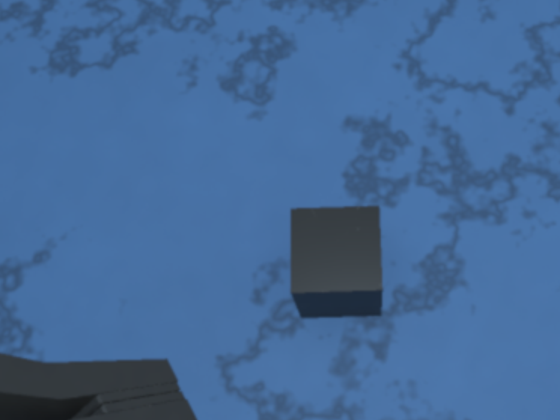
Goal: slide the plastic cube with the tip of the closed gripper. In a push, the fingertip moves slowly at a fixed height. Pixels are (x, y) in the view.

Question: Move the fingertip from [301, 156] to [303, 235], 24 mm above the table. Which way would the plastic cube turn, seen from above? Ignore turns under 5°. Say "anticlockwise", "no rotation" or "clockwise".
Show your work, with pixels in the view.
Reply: In the view, it goes mostly down.
The center of mass is at [338, 264].
The push's line passes left of the center of mass.
Pushing down, left of the center of mass, turns it counterclockwise.
Answer: anticlockwise
